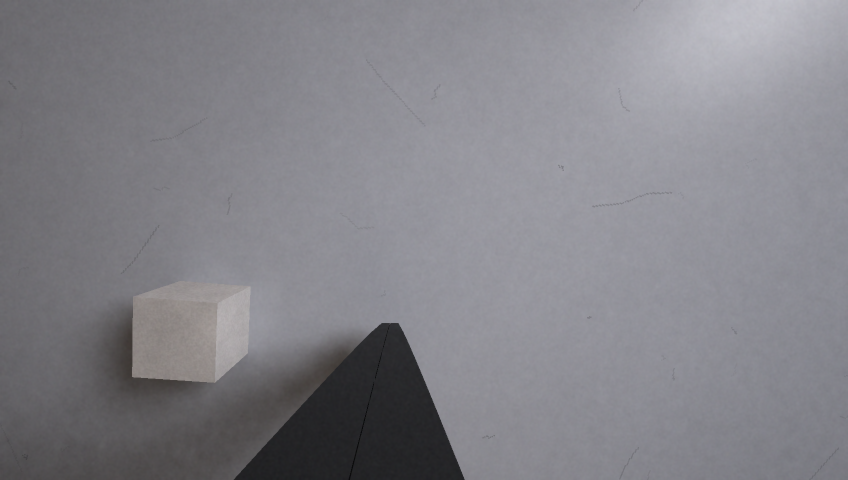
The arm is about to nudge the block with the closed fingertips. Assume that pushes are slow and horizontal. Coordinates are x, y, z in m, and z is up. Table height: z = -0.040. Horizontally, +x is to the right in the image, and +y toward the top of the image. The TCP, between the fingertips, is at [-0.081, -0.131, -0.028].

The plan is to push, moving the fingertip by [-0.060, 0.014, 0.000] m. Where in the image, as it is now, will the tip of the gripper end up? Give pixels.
[228, 307]

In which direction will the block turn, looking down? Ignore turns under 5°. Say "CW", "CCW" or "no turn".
CCW
